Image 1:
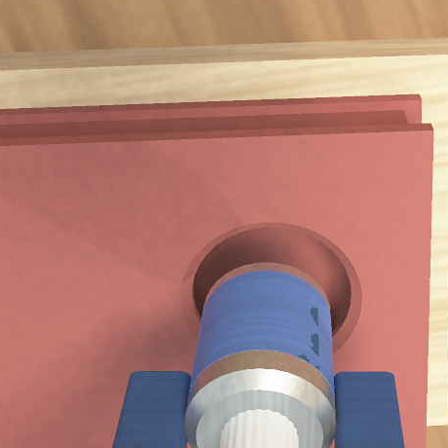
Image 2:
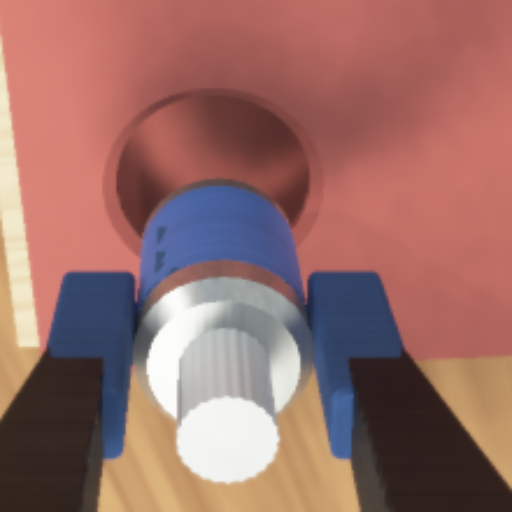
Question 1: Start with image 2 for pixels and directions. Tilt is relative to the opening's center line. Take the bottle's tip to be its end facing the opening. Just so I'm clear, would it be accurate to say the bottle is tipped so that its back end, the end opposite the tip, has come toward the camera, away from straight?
Yes
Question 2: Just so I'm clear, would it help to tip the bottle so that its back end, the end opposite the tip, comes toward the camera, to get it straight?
No
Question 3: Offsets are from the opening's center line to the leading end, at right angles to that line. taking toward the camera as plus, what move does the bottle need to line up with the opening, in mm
+4 mm
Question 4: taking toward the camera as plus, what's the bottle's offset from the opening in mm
-4 mm
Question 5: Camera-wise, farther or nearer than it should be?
Farther
